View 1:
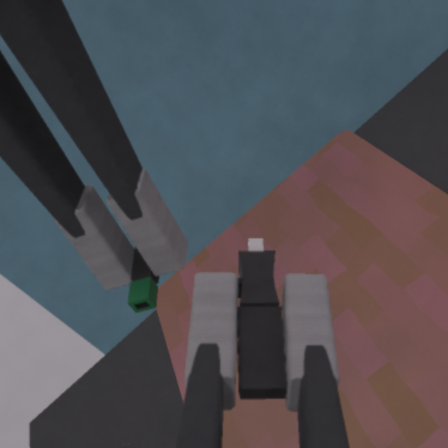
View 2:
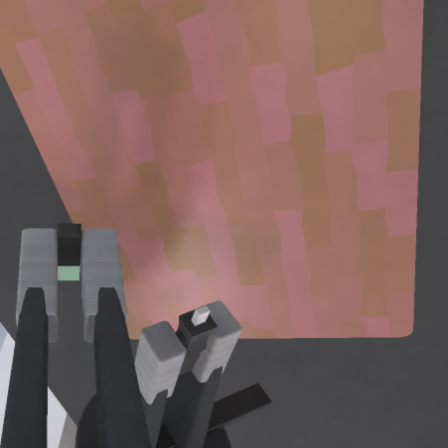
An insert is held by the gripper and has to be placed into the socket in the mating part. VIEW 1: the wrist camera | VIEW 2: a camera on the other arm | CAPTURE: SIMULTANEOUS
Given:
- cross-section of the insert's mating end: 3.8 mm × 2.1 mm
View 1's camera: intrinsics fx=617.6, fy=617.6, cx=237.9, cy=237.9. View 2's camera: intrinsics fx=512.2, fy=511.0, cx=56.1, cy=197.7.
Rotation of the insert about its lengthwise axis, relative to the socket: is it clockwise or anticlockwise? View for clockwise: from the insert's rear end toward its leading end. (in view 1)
Clockwise

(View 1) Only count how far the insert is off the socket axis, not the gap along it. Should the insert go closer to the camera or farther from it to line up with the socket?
Farther

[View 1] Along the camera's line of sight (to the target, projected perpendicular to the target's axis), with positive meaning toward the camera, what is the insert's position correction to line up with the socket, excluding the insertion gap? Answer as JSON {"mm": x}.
{"mm": -30.0}

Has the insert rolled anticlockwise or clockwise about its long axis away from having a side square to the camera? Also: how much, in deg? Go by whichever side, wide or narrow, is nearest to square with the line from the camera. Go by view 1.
Hard to tell from this view: probably between 22 deg clockwise and 14 deg anticlockwise. A closer look or another angle would help.
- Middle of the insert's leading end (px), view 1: (255, 240)
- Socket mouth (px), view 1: (142, 305)
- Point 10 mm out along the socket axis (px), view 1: (138, 333)
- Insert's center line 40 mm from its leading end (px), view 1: (262, 373)
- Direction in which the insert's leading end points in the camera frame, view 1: [-0.02, -0.73, 0.69]
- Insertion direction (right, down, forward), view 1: [-0.02, -0.73, 0.69]
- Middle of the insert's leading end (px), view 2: (202, 310)
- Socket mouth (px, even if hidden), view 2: (68, 273)
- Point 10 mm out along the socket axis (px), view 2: (67, 289)
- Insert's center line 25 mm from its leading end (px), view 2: (187, 345)
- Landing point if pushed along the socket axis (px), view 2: (203, 309)
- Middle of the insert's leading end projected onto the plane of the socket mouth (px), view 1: (255, 240)
